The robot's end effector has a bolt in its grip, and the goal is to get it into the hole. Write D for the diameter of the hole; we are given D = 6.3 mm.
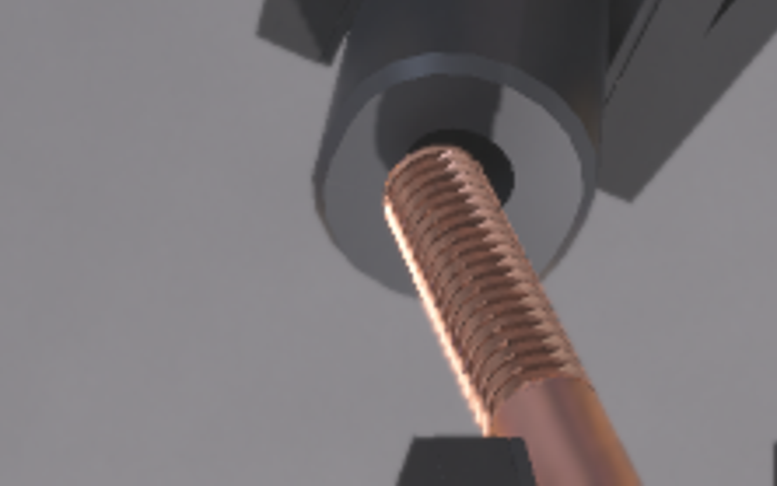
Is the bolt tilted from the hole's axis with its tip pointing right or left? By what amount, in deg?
left, 24°
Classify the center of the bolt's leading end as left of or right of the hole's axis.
left
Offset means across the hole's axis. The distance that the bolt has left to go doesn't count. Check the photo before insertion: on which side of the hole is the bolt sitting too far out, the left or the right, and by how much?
The left, 1.4 mm
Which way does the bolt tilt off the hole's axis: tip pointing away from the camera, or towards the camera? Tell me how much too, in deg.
away, 3°
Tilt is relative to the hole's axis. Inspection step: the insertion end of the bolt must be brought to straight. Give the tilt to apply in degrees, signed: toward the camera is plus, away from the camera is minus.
3°
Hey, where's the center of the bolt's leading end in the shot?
[431, 186]
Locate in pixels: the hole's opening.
[458, 174]
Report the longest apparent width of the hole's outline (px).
113 px
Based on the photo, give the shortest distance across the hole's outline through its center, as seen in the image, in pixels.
90 px
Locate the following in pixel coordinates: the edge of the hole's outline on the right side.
[514, 186]
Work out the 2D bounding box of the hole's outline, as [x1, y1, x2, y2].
[403, 128, 514, 220]
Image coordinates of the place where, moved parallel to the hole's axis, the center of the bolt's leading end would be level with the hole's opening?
[433, 171]
